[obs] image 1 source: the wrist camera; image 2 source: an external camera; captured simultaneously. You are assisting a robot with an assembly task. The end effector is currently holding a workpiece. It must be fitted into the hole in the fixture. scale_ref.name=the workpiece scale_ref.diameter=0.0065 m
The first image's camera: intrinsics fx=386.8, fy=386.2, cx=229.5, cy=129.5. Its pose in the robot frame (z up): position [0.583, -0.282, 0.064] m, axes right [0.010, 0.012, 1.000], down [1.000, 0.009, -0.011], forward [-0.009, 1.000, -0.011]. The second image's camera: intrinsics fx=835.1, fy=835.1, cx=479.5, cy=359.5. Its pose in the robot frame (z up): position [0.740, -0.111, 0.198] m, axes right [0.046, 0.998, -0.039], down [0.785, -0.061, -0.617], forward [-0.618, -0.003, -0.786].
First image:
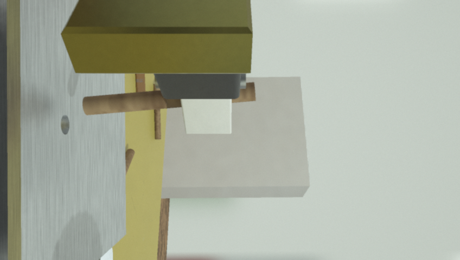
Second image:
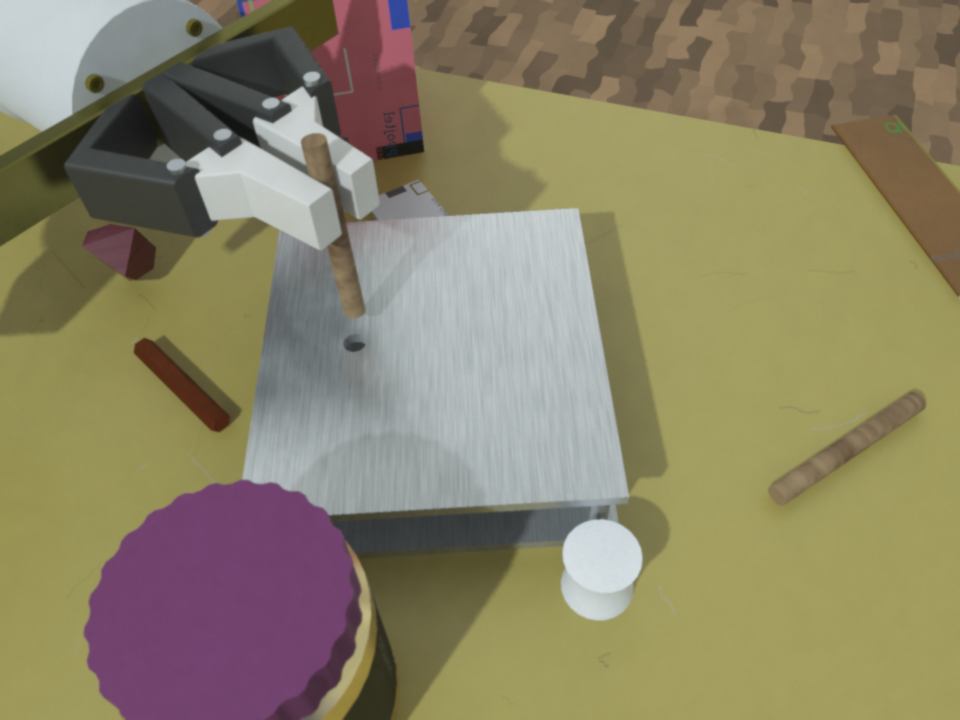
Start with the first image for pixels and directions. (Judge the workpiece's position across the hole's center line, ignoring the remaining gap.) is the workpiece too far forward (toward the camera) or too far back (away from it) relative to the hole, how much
too far back, 1.2 mm
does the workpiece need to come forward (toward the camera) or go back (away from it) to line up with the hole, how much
forward, 1.2 mm
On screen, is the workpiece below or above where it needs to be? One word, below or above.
above
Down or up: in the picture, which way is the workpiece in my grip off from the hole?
up
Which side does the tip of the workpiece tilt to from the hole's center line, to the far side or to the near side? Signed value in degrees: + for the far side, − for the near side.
0.9
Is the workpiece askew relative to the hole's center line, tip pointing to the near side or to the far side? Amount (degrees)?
Far side, 0.9°
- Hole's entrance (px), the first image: (65, 124)
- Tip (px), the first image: (86, 106)
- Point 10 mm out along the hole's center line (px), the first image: (94, 124)
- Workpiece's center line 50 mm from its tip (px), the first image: (229, 93)
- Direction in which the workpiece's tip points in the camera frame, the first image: [-1.00, 0.08, 0.03]
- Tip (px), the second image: (354, 311)
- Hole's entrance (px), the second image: (354, 342)
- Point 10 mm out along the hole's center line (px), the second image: (349, 321)
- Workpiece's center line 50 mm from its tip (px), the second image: (320, 170)
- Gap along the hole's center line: 7.0 mm
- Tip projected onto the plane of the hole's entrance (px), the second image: (358, 326)
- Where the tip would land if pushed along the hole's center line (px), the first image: (66, 106)
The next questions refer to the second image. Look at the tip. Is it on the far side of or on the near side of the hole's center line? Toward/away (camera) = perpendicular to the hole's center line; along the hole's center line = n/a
Far side
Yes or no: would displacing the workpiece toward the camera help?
Yes
